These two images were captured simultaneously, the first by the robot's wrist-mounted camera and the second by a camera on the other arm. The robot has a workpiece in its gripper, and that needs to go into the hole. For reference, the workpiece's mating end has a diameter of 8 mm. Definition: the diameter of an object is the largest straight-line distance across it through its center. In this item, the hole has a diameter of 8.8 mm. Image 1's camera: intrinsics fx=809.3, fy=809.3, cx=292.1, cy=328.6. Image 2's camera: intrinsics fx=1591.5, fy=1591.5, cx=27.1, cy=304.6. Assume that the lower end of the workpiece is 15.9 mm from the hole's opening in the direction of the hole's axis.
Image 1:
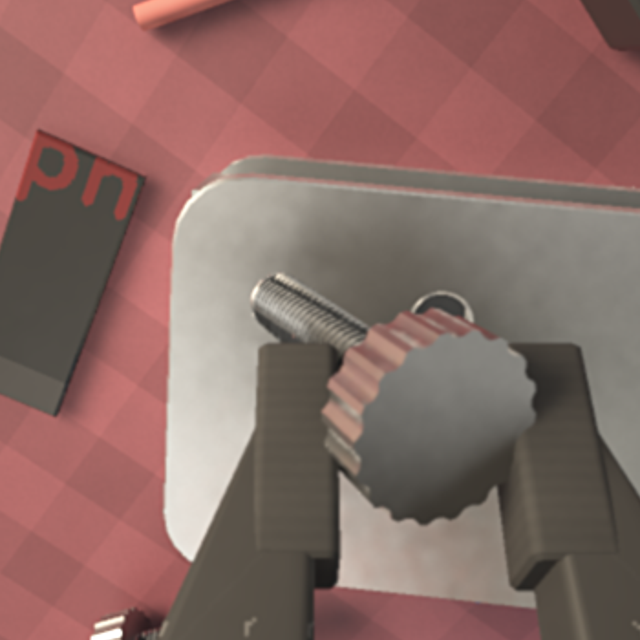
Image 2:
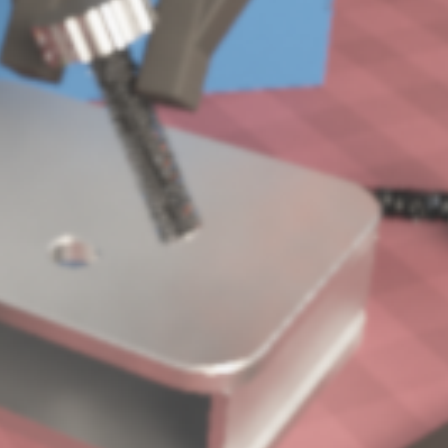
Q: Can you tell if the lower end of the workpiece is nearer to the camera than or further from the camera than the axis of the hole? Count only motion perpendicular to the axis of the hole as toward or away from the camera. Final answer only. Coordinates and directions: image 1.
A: nearer
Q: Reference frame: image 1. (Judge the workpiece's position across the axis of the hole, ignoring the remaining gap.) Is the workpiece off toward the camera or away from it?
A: toward
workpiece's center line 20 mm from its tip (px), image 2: (137, 127)
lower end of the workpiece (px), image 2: (181, 233)
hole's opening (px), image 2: (73, 252)
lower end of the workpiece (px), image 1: (276, 300)
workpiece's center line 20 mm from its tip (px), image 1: (341, 349)
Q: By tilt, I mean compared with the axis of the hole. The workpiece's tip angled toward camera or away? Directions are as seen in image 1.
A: toward
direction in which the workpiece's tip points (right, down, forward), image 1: [-0.38, -0.31, 0.87]
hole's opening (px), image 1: (440, 322)
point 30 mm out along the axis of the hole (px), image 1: (467, 399)
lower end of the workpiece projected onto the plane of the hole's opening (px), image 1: (285, 271)
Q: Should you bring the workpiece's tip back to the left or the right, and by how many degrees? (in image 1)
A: The right, 26.3°
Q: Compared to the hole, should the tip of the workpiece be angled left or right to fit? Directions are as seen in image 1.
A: Right.
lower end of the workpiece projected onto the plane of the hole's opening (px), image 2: (176, 310)
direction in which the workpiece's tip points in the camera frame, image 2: [0.39, 0.86, 0.34]
